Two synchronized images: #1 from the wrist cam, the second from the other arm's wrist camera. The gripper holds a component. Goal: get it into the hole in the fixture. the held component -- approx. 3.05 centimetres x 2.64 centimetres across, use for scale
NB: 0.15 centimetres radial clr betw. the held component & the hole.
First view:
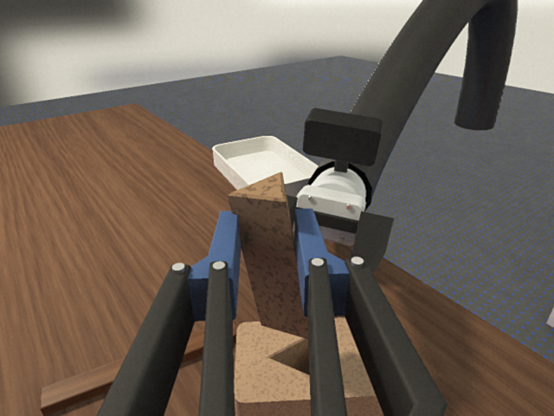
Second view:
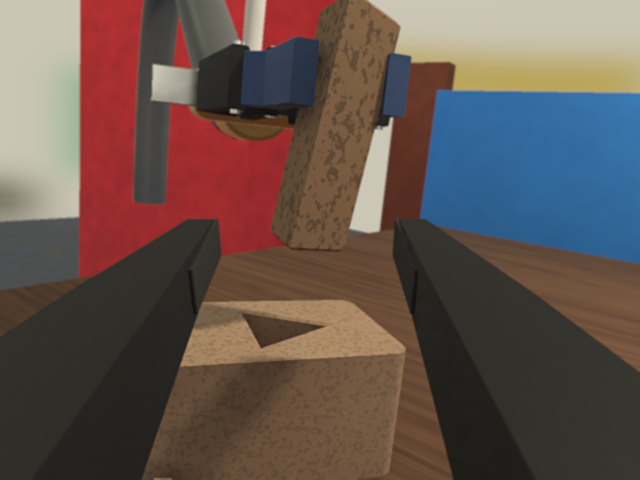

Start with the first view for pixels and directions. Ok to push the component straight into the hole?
Not yet. Tilt the component's upper end 9 degrees right, pivoting on its tip. Move the component 6.8 mm right and 3.2 mm away from the camera. Then slide it straight in.

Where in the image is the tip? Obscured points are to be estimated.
(292, 322)

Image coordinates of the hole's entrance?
(303, 355)

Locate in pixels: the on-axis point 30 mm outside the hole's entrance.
(304, 320)

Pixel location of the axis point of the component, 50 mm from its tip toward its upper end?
(277, 251)

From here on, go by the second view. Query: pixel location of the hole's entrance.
(277, 326)

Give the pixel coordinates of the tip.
(301, 245)

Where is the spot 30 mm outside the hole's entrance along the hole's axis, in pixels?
(284, 248)

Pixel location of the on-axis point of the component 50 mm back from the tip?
(333, 112)

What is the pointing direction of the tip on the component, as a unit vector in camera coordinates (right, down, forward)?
[-0.24, 0.96, 0.14]

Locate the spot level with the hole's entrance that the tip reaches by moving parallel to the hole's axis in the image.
(293, 323)

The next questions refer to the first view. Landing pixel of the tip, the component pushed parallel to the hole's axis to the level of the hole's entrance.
(291, 359)

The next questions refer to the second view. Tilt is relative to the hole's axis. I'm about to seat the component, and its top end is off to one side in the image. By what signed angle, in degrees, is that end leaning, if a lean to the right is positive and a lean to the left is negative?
8°
